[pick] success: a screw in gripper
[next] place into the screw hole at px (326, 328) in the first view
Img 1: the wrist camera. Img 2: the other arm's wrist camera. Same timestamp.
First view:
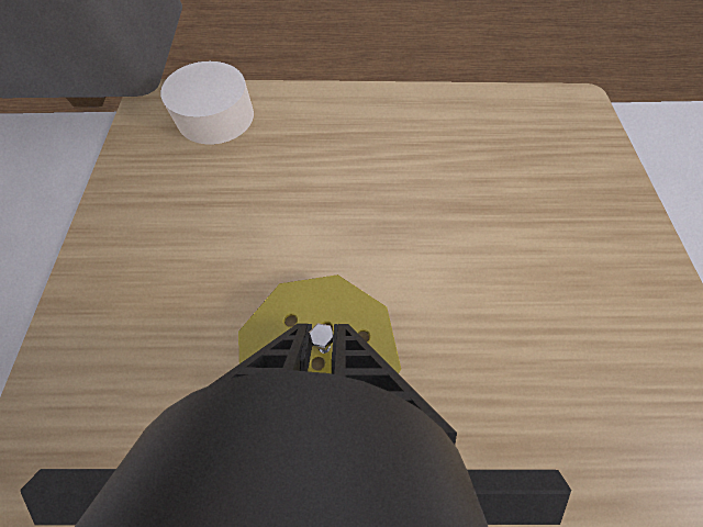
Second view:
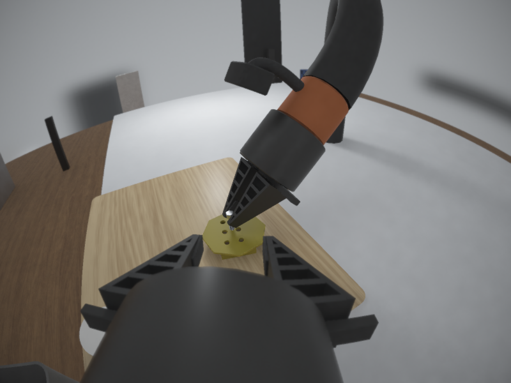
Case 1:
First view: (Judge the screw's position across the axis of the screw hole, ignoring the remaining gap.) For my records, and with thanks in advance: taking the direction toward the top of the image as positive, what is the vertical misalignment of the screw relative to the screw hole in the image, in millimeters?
-9.5 mm
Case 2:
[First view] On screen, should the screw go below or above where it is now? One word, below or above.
above
